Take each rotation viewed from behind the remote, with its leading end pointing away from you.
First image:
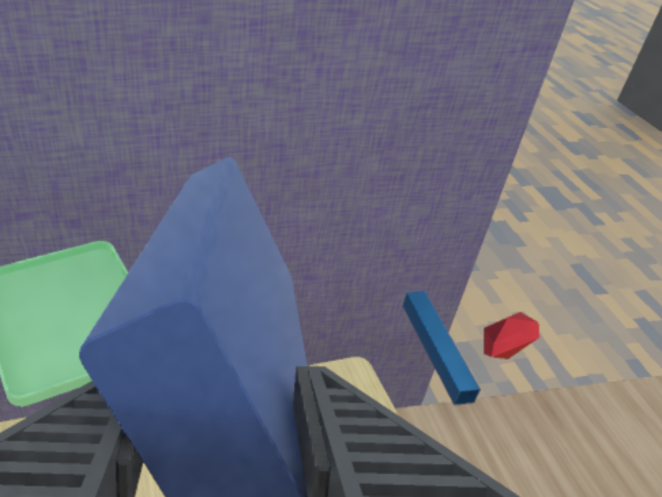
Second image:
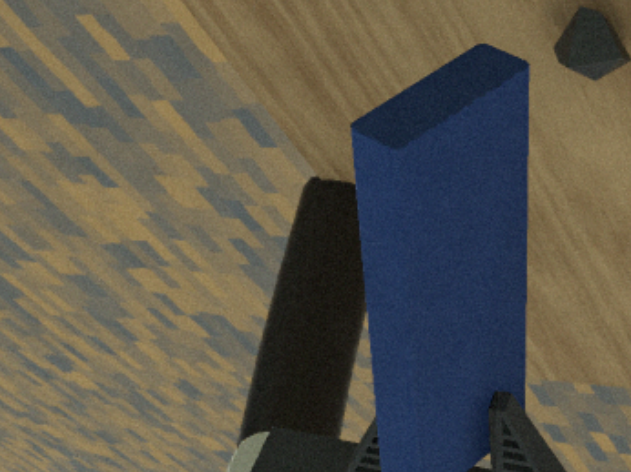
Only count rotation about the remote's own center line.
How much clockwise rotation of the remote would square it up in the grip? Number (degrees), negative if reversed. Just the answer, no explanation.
28
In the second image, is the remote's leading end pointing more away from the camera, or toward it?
toward
